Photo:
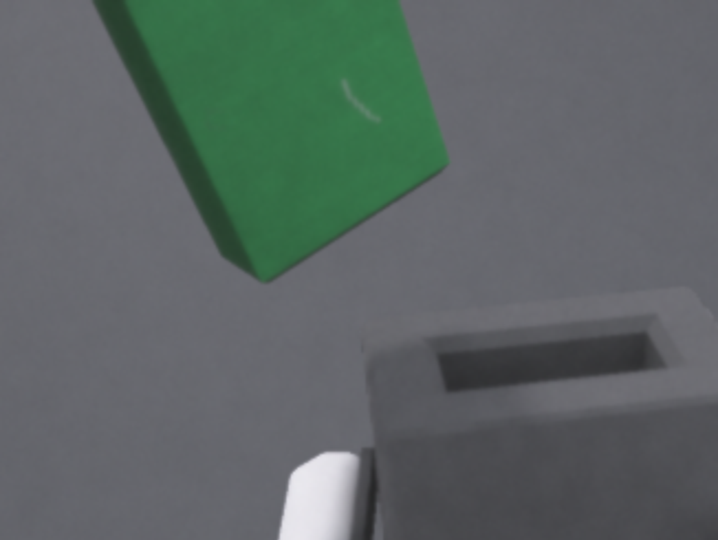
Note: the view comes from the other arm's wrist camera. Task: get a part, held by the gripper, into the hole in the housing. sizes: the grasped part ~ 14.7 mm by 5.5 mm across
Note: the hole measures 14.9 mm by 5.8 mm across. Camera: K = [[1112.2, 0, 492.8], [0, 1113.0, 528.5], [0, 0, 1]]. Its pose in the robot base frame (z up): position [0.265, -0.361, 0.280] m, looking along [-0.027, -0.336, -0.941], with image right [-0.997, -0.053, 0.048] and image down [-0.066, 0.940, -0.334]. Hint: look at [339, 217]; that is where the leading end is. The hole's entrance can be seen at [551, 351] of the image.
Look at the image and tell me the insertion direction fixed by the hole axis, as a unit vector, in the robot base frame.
[-0.09, 0.53, -0.84]

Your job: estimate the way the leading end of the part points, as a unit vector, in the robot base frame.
[-0.32, 0.39, -0.86]

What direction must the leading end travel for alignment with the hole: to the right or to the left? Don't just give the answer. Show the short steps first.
Leading end at [339, 217], hole at [551, 351]
Gap along the axis ≈ 8.7 mm
Pushed straight in, it lands at [353, 338]
Its miss has a component of 196.9 px to the left
Scale that way ≈ 14.82 px/mm
Offset = 196.9 / 14.82 = 13.3 mm
Final answer: right

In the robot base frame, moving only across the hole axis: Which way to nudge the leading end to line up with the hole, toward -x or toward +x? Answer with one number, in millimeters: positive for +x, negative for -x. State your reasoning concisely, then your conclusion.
Move to the right ≈ 13.3 mm, along [-0.99, -0.11, 0.04]
Move away from the viewer ≈ -3.1 mm, along [0.08, -0.84, -0.53]
x: 13.3 × -0.99 + -3.1 × 0.08 = -13.4 mm
Final answer: -13.4

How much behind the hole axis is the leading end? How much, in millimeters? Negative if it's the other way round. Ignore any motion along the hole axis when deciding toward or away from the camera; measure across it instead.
+3.1

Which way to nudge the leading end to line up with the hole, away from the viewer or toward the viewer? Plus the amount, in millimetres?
toward, 3.1 mm

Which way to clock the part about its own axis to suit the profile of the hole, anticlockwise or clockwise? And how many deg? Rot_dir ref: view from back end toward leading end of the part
clockwise, 28°

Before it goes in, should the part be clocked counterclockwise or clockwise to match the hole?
clockwise

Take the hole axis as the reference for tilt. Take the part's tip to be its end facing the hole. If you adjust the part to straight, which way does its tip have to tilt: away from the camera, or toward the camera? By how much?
Toward the camera, 7 degrees

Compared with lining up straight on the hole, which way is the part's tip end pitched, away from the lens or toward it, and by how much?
Away from the lens, 7°

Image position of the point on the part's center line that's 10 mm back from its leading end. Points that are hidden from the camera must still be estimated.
[277, 66]

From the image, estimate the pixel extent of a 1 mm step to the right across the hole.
15.0

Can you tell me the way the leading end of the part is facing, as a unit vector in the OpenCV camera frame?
[0.26, 0.67, 0.69]

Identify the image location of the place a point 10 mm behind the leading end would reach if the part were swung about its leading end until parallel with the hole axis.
[320, 52]
